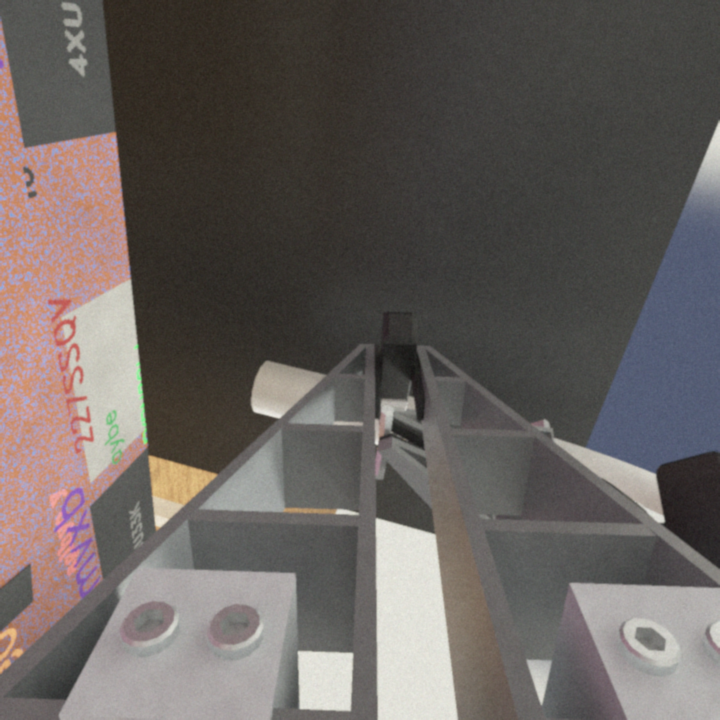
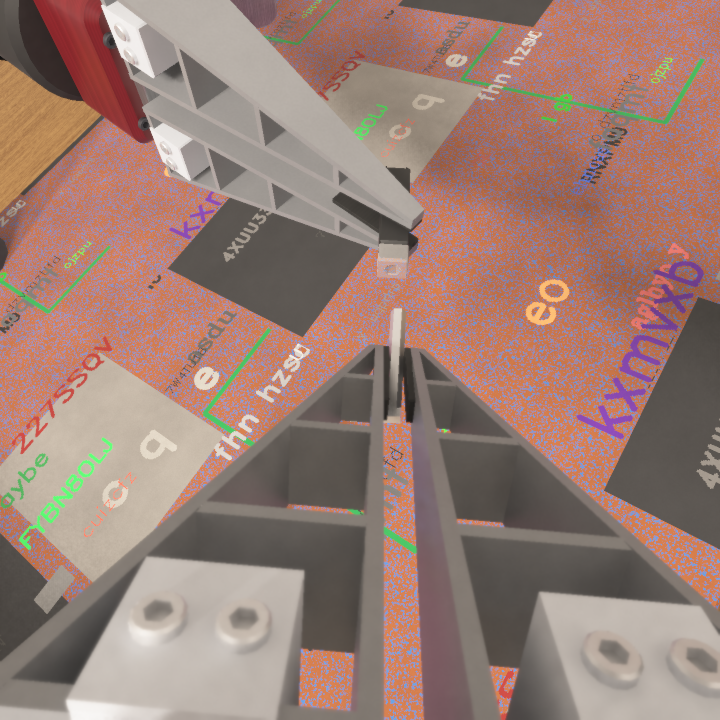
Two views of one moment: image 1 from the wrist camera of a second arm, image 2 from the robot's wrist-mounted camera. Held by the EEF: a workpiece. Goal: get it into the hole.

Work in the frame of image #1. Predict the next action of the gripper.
Turn the workpiece 10 degrees clockwise, as seen from its tail end. Shift the workpiece 1 mm to the right and 2 mm toward the viewer. Then push it straight in.
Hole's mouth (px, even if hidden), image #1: (392, 397)
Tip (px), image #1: (387, 409)
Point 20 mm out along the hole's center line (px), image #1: (388, 423)
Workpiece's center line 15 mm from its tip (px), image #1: (385, 428)
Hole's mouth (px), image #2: (392, 270)
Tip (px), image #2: (398, 311)
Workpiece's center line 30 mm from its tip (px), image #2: (392, 406)
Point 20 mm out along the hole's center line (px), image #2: (390, 327)
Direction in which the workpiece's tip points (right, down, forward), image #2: [0.08, -0.90, 0.44]
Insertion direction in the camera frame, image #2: [0.05, -0.90, 0.44]
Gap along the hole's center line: 14 mm
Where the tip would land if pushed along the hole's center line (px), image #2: (399, 272)
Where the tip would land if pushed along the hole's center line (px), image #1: (389, 390)
